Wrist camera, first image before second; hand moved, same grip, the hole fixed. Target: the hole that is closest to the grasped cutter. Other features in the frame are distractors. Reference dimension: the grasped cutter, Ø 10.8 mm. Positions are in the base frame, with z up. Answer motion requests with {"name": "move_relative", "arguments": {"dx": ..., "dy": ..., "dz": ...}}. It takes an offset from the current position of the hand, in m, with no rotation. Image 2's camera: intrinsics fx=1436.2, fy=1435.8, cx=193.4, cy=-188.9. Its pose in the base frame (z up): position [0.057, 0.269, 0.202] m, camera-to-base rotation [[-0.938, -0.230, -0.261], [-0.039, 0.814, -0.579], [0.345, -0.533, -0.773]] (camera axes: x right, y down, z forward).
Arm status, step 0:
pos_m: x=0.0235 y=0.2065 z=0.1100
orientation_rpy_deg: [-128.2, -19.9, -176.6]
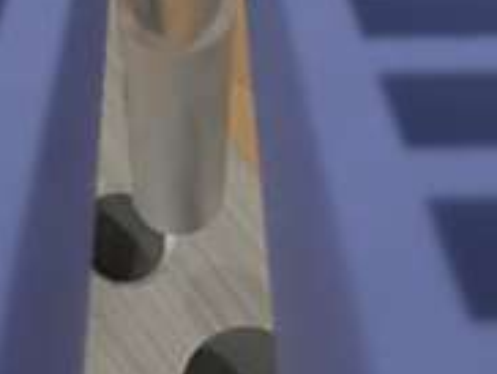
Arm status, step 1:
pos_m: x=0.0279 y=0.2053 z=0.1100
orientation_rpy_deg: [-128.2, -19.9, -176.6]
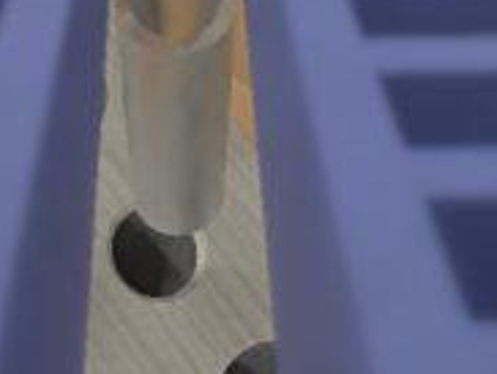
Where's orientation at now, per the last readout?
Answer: [-128.2, -19.9, -176.6]

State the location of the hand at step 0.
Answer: x=0.0235 y=0.2065 z=0.1100
